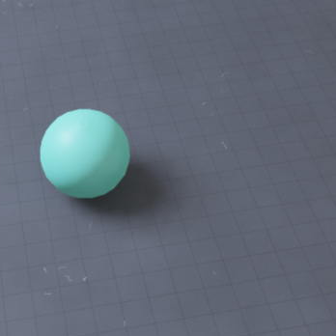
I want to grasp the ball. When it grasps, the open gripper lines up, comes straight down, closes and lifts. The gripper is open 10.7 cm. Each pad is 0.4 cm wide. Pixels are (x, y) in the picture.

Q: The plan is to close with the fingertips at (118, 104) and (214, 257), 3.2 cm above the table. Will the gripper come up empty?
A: Yes.
